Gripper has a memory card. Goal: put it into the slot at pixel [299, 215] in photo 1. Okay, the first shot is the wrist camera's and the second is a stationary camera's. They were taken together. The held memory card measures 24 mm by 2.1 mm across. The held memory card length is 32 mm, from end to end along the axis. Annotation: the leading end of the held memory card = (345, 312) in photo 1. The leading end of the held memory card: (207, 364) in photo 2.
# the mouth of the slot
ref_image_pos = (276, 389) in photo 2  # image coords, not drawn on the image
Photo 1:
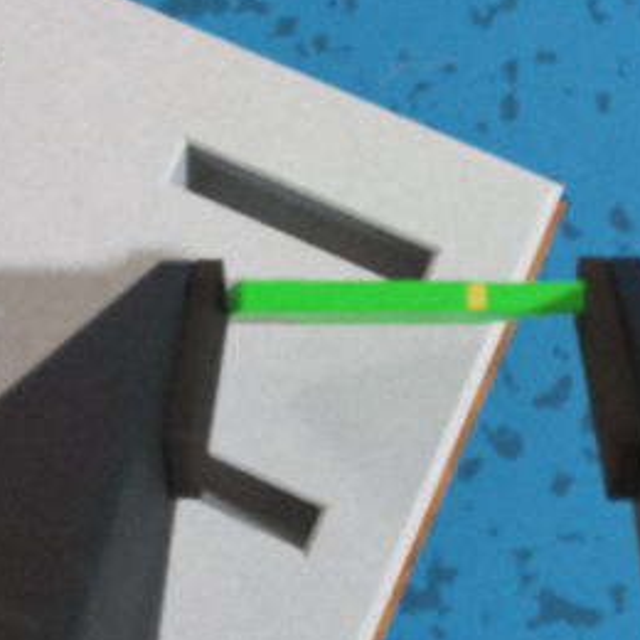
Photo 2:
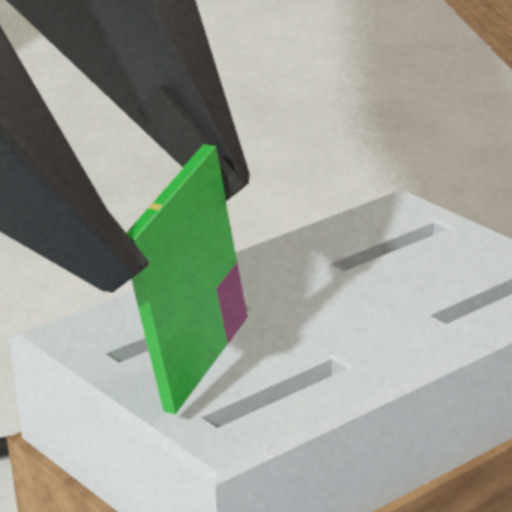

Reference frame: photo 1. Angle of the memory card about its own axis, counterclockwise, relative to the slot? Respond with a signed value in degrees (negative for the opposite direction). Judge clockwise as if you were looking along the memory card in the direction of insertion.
24
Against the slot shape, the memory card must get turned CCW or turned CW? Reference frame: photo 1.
CW
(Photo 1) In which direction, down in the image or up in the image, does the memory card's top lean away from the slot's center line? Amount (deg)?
down, 1 degree
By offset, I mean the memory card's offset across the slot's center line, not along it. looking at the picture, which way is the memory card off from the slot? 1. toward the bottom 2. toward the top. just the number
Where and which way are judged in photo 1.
1
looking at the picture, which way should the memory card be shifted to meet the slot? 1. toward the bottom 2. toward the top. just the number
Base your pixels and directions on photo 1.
2
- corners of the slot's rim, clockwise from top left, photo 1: (185, 141), (434, 251), (416, 292), (167, 181)
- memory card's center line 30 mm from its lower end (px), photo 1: (410, 297)
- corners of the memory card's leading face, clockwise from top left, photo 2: (236, 316), (248, 318), (175, 415), (163, 413)
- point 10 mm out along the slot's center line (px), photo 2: (274, 333)
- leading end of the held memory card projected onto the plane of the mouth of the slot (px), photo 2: (208, 390)
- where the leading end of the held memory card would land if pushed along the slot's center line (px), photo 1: (347, 315)
